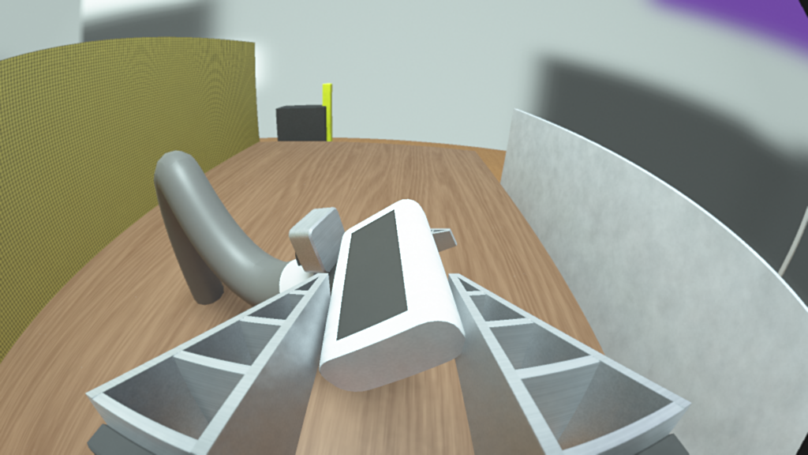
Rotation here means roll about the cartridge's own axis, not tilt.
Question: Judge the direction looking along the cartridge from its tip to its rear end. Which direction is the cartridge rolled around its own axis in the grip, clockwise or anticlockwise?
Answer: Clockwise

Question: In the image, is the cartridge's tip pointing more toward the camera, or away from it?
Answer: Away

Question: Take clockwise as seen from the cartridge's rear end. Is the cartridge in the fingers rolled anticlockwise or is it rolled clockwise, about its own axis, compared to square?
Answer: Anticlockwise

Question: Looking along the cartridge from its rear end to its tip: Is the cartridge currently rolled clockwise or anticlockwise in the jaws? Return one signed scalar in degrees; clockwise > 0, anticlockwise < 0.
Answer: -30
